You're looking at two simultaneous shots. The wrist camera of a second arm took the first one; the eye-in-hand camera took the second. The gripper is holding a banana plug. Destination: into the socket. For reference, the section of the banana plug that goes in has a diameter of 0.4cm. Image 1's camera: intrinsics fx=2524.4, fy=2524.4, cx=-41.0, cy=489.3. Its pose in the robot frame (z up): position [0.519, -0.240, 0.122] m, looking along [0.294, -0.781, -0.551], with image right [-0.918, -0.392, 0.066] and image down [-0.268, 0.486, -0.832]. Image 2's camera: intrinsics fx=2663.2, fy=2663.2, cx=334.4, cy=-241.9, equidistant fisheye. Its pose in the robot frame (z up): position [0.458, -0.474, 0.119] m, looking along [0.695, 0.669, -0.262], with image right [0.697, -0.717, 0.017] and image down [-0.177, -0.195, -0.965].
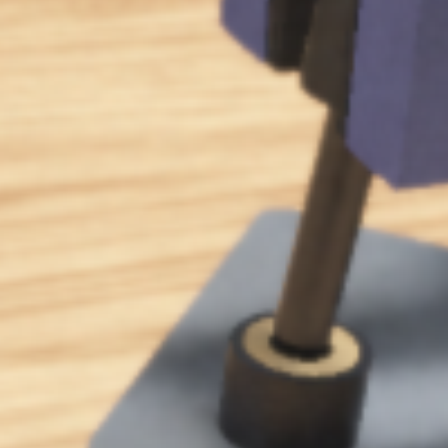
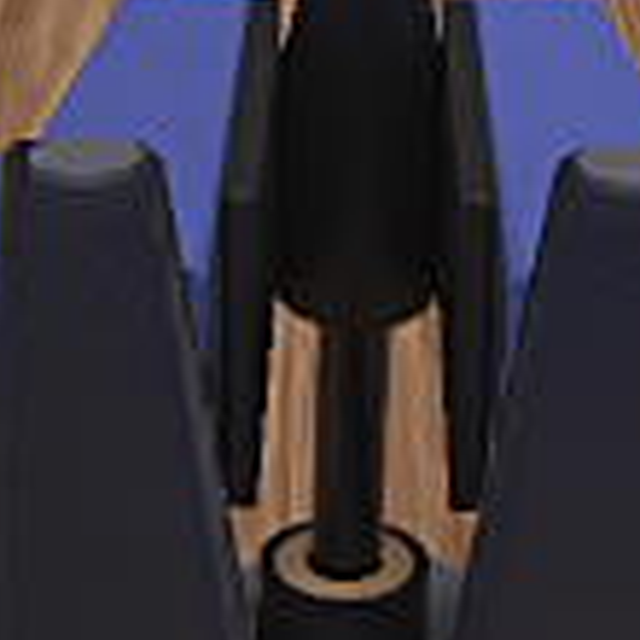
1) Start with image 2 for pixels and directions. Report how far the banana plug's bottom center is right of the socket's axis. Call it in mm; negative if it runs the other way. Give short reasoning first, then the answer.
Bottom at (346, 556), socket at (344, 561)
Gap along the axis ≈ 0.3 mm
Pushed straight in, it lands at (346, 560)
Its miss has a component of 2.4 px right
Scale that way ≈ 17.86 px/mm
Offset = 2.4 / 17.86 = 0.1 mm
Answer: +0.1

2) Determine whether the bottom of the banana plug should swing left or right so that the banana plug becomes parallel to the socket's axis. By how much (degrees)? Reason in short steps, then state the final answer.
Bottom at (346, 556)
30 mm back along its center line: (361, 87)
If it were straight, that would be at (357, 63)
The difference has a component of 4.7 px right
At about 19.59 px/mm, that's 4.7 / 19.59 = 0.2 mm
Its tail end leans asin(0.2 / 30) = 0° that way
Answer: 0 degrees

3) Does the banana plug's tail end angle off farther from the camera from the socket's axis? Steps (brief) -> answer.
If it were straight, the banana plug would be seen about 58° from end-on
It's seen about 52° from end-on
Its tail end leans 58 - 52 = 6° closer to the camera, so its bottom points farther from the camera
Answer: No
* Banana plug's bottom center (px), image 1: (299, 341)
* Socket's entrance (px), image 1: (301, 346)
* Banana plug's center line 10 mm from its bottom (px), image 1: (333, 207)
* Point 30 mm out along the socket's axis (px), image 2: (354, 69)
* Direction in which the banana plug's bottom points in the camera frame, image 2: [-0.02, 0.93, 0.35]
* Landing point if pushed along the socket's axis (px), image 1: (299, 345)
